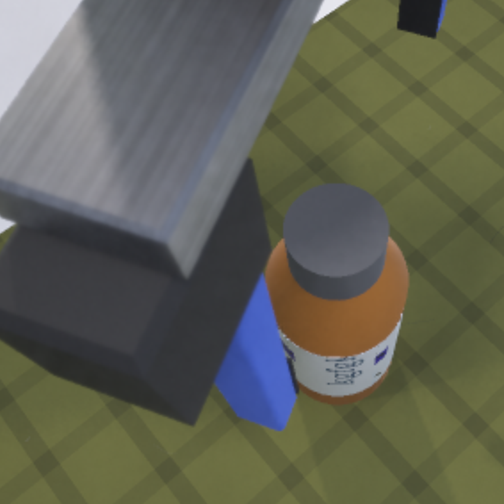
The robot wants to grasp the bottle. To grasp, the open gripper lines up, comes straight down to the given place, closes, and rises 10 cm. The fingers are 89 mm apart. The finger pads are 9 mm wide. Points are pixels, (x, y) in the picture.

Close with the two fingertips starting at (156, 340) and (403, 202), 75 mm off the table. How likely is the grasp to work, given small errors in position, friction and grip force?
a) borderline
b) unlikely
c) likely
a
